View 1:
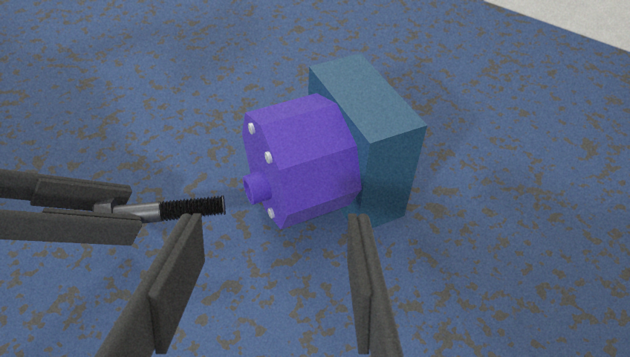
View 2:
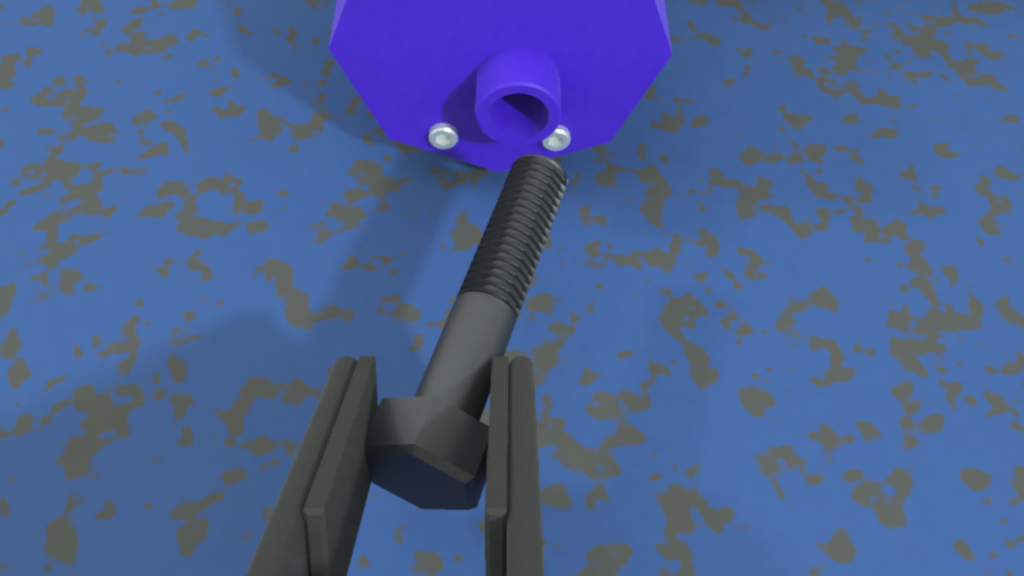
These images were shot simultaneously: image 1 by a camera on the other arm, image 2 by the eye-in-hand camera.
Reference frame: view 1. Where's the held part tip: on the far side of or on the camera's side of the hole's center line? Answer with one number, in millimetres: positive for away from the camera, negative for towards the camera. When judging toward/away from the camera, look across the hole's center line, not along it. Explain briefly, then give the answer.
View 1: tip at (224,204), hole at (247,190)
View 2: tip at (540,174), hole at (518,116)
Let g be the gap along the axis, d the offset away from view 1's camera, and s the offset downward in view 1
s ≈ 3.1 mm
In view 1 it looks 12.5 mm out along the axis: 0.98 g + 0.19 d = 12.5
In view 2 it looks 3.5 mm across the axis (right is positive): -0.67 d + 0.74 s = 3.5
Solving: g = 13.1 mm, d = -1.8 mm
Final answer: -1.8
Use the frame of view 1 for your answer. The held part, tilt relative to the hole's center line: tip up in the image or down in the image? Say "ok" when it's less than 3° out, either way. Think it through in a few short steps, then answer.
Tip at (224,204)
30 mm back along its center line: (160,211)
If it were straight, that would be at (162,225)
The difference has a component of 13.9 px up in the image
At about 2.15 px/mm, that's 13.9 / 2.15 = 6.5 mm
Its tail end leans asin(6.5 / 30) = 13° that way, so its tip points down in the image
Final answer: Down
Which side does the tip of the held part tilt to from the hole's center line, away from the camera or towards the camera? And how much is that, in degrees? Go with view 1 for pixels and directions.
Towards, 12°
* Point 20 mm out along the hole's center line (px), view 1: (208,203)
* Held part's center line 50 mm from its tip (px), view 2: (439,427)
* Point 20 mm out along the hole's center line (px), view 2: (518,202)
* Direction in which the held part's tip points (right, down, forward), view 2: [0.29, -0.76, 0.58]
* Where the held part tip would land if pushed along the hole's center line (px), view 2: (538,119)
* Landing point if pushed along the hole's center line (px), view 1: (250,196)
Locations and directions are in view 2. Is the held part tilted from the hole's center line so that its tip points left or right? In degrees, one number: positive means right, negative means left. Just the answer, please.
17
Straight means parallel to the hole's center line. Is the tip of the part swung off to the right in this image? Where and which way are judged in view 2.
Yes.
